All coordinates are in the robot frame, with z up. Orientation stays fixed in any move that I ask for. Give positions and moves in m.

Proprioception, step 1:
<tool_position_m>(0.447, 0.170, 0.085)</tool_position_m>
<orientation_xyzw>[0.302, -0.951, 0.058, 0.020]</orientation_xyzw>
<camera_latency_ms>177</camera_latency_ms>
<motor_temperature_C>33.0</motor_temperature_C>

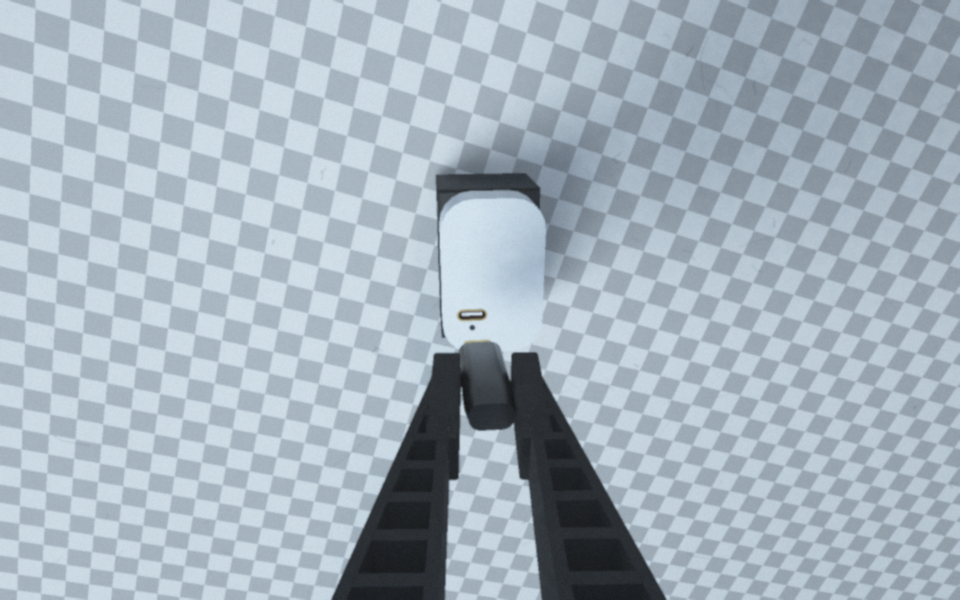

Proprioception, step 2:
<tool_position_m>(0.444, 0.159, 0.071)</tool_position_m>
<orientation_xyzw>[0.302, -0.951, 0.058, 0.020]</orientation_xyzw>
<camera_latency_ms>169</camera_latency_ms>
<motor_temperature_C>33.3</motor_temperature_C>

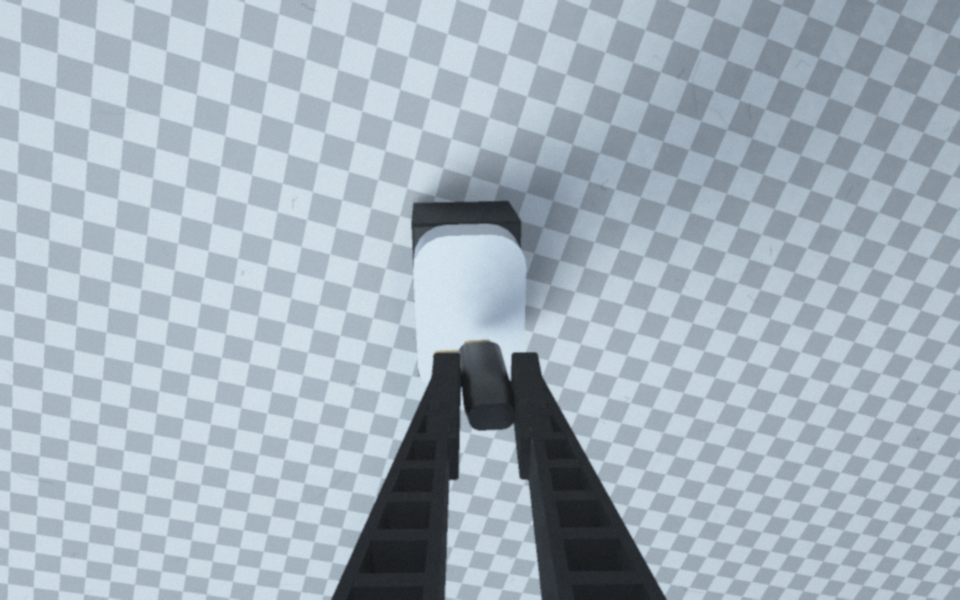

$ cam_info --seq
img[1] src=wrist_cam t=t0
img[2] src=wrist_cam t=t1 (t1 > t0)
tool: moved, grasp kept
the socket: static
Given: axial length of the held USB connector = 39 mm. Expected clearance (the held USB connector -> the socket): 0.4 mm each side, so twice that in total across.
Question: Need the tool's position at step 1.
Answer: (0.447, 0.170, 0.085)

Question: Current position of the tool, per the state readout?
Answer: (0.444, 0.159, 0.071)
